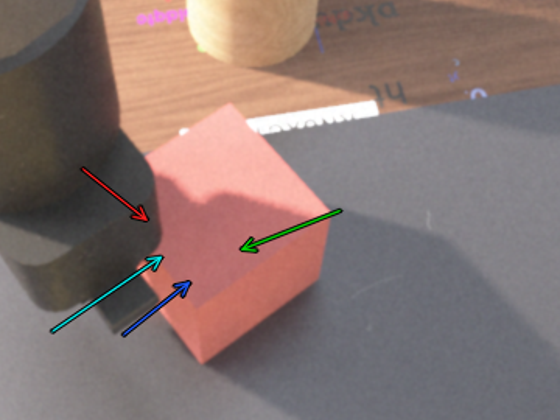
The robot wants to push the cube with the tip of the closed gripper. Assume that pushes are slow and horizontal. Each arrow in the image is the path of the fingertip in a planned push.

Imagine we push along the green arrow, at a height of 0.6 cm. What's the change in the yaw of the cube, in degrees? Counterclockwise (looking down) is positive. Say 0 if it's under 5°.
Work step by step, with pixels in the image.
The push goes from [340, 210] to [242, 249].
In the image, it goes mostly left.
The center of mass is at [215, 235]. Projected to the push's height, it's at [216, 259].
The push's line passes through the center of mass.
Pushing left, through the center of mass, slides it with almost no turn.
Answer: 0
